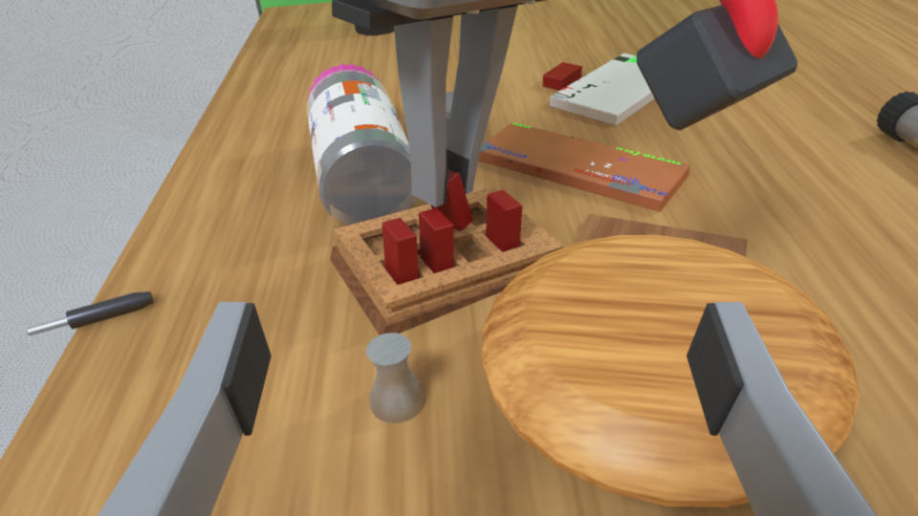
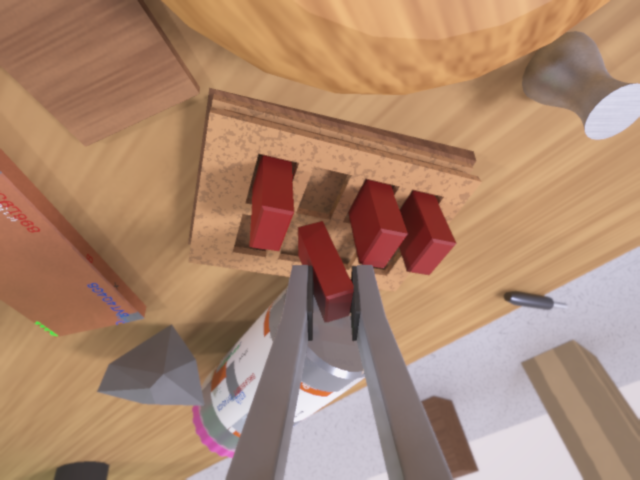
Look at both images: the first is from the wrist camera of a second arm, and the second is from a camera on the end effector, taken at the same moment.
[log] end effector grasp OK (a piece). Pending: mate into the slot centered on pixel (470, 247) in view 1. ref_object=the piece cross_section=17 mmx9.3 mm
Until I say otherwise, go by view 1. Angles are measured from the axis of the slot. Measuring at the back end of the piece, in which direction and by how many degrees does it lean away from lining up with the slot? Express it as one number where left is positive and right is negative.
+14°
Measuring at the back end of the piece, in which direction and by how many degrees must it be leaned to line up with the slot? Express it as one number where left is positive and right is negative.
-14°
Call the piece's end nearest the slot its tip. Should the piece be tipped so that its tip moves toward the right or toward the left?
Its tip should move toward the left.
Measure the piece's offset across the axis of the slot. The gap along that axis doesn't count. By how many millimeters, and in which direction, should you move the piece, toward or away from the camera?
14 mm toward the camera
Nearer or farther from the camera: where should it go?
nearer
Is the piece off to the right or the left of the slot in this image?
The left
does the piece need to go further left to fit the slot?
no
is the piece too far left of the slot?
yes
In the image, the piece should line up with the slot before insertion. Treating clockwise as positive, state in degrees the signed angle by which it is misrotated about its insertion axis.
-19°
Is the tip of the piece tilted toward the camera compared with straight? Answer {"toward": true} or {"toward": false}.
{"toward": false}
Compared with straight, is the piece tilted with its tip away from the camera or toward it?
It's tilted with its tip away from the camera.
